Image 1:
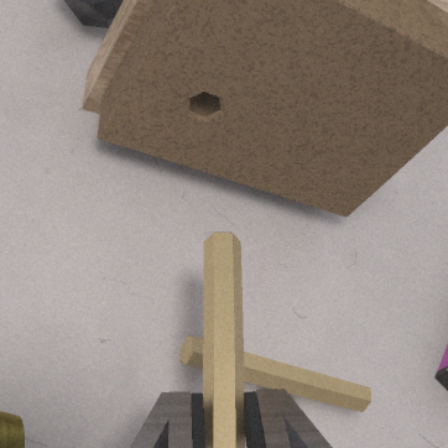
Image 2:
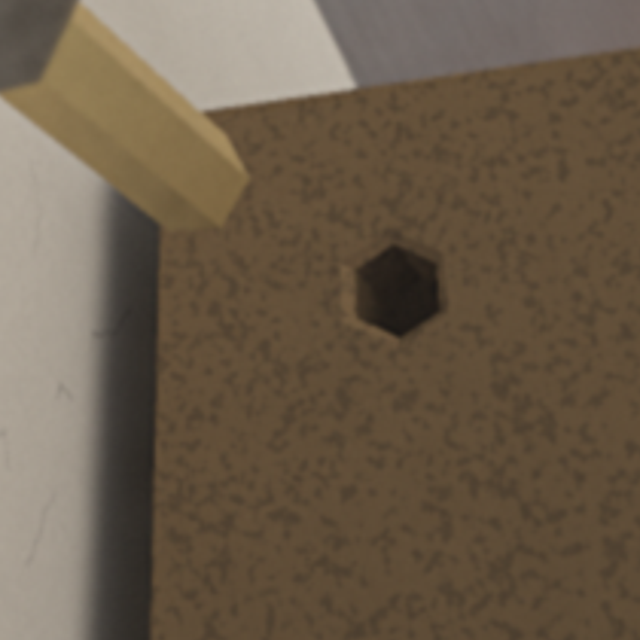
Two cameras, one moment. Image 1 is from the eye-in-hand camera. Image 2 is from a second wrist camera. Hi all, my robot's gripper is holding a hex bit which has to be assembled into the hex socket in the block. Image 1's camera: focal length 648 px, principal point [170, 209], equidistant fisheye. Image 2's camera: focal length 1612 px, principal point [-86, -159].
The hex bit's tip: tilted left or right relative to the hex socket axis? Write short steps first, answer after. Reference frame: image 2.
Tip at [201, 185]
10 mm back along its center line: [123, 119]
If it were straight, that would be at [131, 118]
The difference has a component of 7.8 px left
At about 16.58 px/mm, that's 7.8 / 16.58 = 0.5 mm
Its tail end leans asin(0.5 / 10) = 3° that way, so its tip points right
=> right
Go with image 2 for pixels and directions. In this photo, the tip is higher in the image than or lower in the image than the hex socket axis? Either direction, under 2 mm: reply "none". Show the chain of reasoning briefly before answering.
Tip at [201, 185], hex socket at [393, 287]
Gap along the axis ≈ 30.4 mm
Pushed straight in, it lands at [365, 343]
Its miss has a component of 49.2 px toward the bottom of the picture
Scale that way ≈ 13.31 px/mm
Offset = 49.2 / 13.31 = 3.7 mm
=> lower
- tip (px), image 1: [222, 239]
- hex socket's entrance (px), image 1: [204, 107]
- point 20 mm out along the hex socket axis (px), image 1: [207, 182]
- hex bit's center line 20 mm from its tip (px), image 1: [223, 341]
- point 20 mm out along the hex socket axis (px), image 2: [296, 184]
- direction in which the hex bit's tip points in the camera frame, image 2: [0.56, 0.51, 0.65]
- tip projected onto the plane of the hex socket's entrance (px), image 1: [216, 120]
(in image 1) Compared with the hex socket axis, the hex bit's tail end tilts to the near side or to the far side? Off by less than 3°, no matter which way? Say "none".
none
